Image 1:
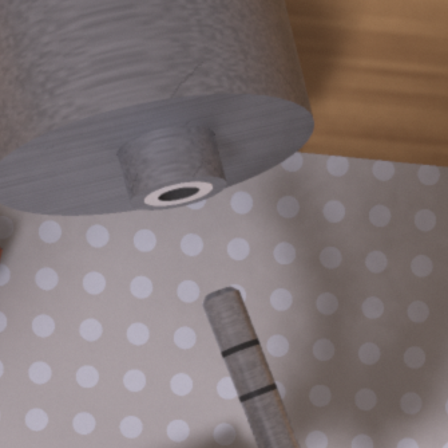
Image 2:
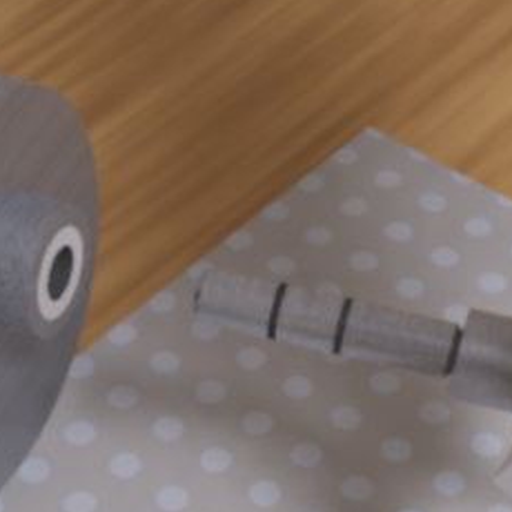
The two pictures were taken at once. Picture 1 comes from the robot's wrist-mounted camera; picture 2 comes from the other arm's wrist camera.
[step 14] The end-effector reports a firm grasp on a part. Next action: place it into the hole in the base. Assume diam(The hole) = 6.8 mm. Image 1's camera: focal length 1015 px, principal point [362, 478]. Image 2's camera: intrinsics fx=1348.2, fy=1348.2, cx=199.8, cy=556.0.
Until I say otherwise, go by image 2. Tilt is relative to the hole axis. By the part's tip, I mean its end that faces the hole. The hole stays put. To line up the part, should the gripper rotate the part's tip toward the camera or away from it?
Rotate the tip 7° away from the camera.
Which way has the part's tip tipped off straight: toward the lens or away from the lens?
Toward the lens, by 7°.
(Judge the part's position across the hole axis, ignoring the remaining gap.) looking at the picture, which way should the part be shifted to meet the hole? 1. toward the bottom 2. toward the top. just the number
1
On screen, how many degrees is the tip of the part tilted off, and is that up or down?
3°, down
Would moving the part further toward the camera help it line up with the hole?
Yes
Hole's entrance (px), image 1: [178, 193]
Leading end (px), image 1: [218, 291]
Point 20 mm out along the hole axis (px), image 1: [210, 317]
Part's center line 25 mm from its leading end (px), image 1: [276, 439]
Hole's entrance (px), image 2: [60, 273]
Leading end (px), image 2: [197, 292]
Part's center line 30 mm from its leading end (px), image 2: [458, 352]
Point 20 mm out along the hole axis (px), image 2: [218, 319]
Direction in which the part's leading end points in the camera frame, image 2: [-0.96, -0.25, 0.13]
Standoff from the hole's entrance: 0.0165 m
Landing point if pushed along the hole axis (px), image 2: [68, 254]
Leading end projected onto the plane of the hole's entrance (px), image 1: [192, 189]
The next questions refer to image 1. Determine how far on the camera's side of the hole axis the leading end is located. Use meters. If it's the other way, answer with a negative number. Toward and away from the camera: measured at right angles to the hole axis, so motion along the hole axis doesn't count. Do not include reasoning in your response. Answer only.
0.0009
